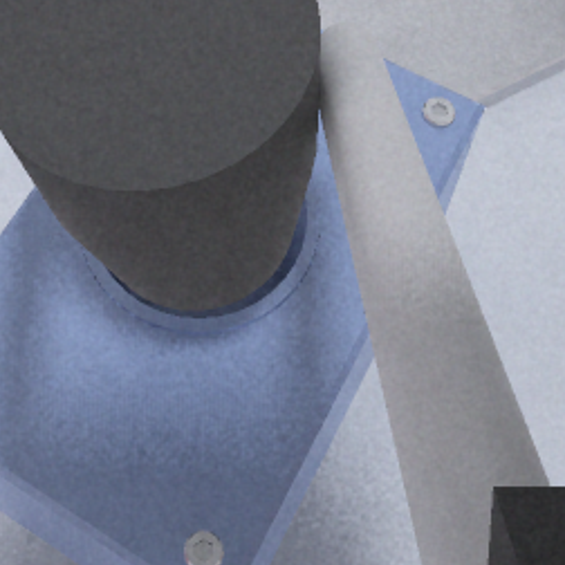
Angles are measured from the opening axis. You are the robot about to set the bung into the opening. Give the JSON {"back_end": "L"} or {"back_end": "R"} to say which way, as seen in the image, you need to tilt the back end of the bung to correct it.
{"back_end": "R"}

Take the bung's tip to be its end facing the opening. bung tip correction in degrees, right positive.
-5

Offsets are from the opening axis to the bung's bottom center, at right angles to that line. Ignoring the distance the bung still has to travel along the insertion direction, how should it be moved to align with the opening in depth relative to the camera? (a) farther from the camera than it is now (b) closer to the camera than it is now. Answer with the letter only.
a
